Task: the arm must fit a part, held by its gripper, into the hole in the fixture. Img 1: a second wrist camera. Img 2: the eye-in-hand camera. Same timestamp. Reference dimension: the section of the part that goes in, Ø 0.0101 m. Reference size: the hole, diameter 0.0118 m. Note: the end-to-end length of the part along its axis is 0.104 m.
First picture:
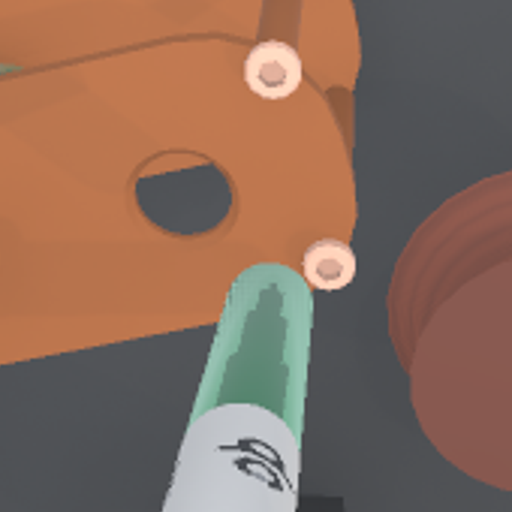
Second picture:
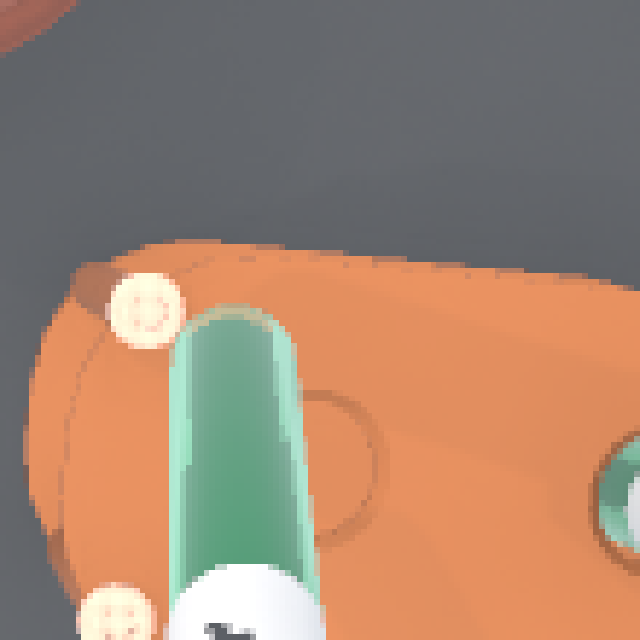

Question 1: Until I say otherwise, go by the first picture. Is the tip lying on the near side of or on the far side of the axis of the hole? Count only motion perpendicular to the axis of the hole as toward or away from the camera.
far side
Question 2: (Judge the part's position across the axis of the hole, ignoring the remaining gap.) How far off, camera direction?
4.8 mm too far from the camera.
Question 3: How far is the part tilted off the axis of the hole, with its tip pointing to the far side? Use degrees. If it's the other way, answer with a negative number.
17
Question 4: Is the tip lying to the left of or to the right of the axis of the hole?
right
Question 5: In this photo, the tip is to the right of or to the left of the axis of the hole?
right
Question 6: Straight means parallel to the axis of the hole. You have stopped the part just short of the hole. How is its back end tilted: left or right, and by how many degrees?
Left, 2°
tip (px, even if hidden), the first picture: (270, 302)
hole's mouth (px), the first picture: (182, 201)
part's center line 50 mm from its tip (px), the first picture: (241, 452)
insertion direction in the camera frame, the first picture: [0.02, -0.58, 0.81]
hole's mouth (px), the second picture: (309, 470)
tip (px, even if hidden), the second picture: (232, 360)
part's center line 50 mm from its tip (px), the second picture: (245, 624)
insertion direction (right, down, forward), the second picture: [-0.11, -0.12, 0.99]
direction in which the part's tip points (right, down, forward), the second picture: [0.01, -0.39, 0.92]
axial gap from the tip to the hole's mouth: 11.8 mm
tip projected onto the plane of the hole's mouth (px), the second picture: (214, 351)
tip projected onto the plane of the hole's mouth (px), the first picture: (275, 251)
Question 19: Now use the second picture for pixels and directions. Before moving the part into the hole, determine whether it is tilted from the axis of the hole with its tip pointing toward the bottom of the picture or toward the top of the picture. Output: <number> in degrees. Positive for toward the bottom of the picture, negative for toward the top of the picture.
-16
